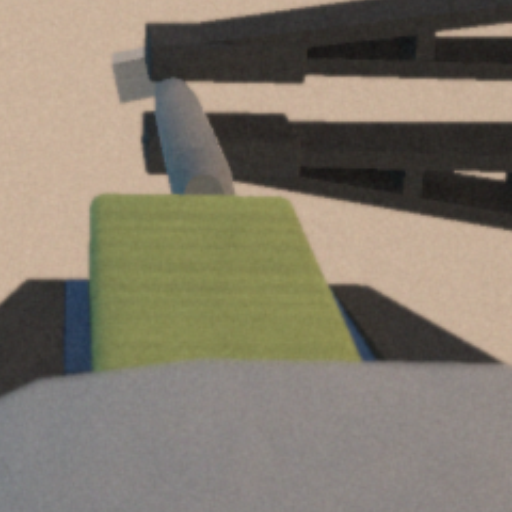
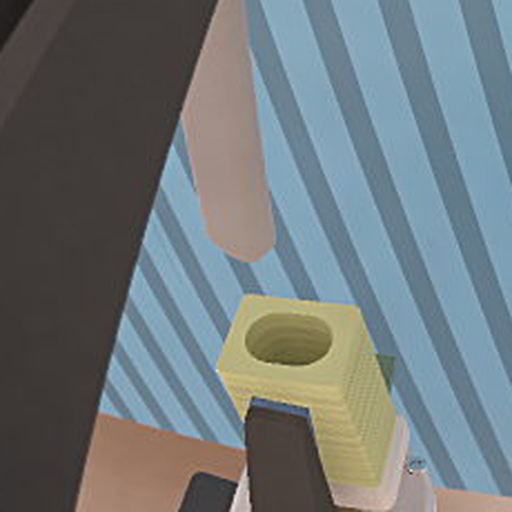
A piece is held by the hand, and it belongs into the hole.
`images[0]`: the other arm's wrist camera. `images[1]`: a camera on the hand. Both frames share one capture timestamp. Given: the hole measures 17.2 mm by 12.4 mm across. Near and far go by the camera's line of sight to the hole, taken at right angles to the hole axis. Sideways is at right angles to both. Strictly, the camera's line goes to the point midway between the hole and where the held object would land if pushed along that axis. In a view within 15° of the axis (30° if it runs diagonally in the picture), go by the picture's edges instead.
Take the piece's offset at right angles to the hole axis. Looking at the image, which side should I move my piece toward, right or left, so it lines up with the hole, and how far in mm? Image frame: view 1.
Left, 4.6 mm

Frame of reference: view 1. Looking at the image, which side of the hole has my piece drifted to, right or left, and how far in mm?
Right, 4.6 mm

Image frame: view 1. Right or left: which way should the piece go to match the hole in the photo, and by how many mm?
Left, 4.6 mm

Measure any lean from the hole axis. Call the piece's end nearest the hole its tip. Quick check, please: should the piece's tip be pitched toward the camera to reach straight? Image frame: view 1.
No

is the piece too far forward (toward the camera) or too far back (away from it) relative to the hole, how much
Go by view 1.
too far back, 2.3 mm
